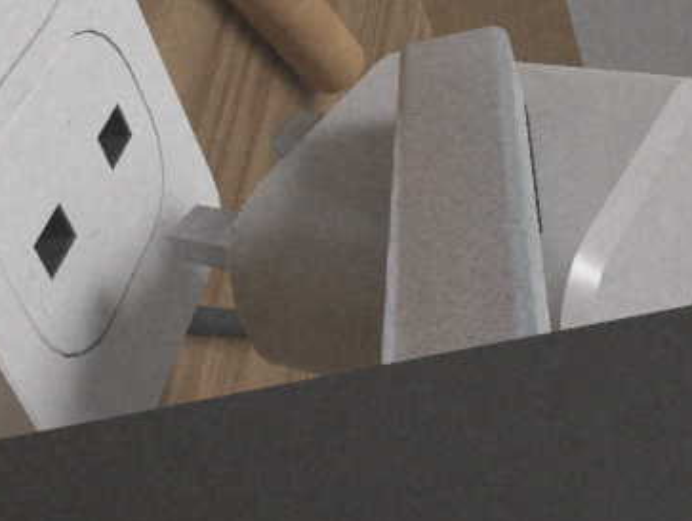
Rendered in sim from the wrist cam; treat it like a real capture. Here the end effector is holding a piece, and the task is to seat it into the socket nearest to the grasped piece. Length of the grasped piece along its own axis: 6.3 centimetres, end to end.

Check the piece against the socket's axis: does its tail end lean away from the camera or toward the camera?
Toward
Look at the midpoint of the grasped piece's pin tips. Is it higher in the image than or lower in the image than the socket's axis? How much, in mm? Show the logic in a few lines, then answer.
Tip at [235, 179], socket at [87, 185]
Gap along the axis ≈ 22.1 mm
Pushed straight in, it lands at [89, 196]
Its miss has a component of 10.8 px down in the image
Scale that way ≈ 7.23 px/mm
Offset = 10.8 / 7.23 = 1.5 mm
Final answer: Lower, 1.5 mm
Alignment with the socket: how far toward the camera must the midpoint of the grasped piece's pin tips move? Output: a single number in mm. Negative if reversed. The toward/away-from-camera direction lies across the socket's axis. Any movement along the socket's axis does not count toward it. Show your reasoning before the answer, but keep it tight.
Tip at [235, 179], socket at [87, 185]
Gap along the axis ≈ 22.1 mm
Pushed straight in, it lands at [89, 196]
Its miss has a component of 1.7 px away from the camera
Scale that way ≈ 3.81 px/mm
Offset = 1.7 / 3.81 = 0.4 mm
Final answer: 0.4
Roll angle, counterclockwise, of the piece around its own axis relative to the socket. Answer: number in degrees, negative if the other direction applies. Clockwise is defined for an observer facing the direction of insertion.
-4
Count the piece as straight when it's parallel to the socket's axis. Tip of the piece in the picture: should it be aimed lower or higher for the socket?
lower
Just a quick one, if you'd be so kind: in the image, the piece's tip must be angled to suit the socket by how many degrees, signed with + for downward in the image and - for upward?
+12°
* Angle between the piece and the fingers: 60°
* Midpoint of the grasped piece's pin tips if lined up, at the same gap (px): [232, 168]
